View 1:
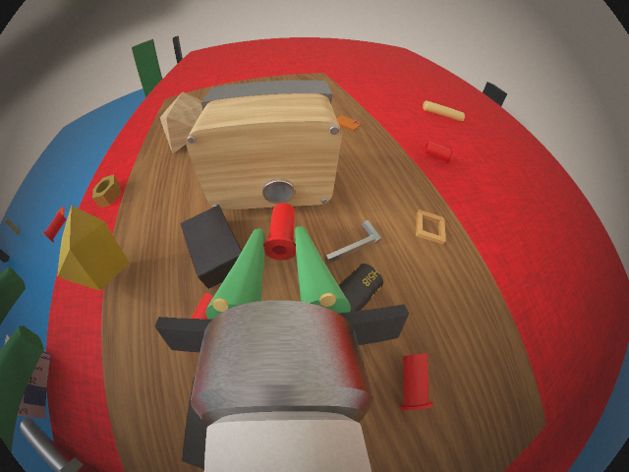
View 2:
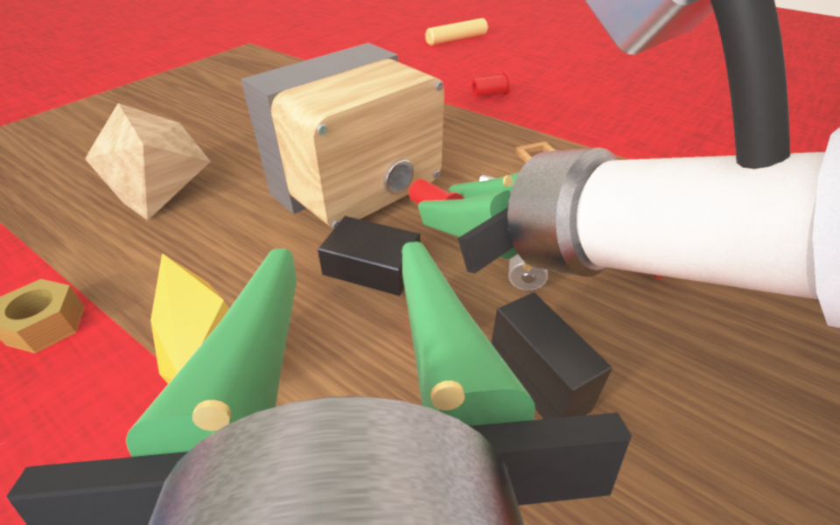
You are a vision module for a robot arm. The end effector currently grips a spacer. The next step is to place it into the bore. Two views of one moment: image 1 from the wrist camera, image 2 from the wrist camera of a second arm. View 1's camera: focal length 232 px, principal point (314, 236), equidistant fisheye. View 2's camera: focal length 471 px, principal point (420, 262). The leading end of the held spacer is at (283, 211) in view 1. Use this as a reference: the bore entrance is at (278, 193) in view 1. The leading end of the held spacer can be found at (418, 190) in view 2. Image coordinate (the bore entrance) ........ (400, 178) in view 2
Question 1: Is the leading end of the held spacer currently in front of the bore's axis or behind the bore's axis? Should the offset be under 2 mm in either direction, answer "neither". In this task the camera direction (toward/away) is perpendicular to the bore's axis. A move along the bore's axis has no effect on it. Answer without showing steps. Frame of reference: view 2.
behind
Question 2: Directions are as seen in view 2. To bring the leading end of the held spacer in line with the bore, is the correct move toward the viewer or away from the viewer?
toward
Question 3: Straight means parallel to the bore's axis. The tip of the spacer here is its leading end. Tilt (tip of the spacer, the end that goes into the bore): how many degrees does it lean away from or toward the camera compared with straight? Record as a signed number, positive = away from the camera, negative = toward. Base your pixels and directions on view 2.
9°
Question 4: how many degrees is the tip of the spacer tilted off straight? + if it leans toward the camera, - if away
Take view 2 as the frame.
-9°
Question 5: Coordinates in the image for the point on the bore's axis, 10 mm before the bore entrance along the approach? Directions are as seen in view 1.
(278, 203)
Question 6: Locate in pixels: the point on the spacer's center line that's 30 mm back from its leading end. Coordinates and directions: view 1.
(280, 245)
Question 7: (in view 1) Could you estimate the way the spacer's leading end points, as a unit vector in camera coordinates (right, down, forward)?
[-0.02, -0.76, 0.65]
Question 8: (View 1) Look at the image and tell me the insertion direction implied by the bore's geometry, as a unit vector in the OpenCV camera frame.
[-0.10, -0.83, 0.54]
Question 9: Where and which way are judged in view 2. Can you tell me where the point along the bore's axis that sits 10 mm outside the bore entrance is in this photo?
(410, 184)
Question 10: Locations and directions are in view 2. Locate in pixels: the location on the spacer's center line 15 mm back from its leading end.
(432, 198)
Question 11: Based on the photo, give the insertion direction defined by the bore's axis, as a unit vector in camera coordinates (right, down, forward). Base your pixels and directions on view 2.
[-0.67, -0.50, 0.54]
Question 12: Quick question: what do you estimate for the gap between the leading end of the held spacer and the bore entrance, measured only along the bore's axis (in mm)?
13.9 mm
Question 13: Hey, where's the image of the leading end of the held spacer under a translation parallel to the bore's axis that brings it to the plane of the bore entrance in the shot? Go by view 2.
(404, 181)
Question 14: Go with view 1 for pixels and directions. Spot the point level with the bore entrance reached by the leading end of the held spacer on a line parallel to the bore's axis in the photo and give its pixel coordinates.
(283, 196)
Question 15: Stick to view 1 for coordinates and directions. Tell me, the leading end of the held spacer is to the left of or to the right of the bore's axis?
right
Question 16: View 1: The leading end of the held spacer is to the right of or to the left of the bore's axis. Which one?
right
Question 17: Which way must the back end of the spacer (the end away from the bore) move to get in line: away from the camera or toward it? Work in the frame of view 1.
Away from the camera
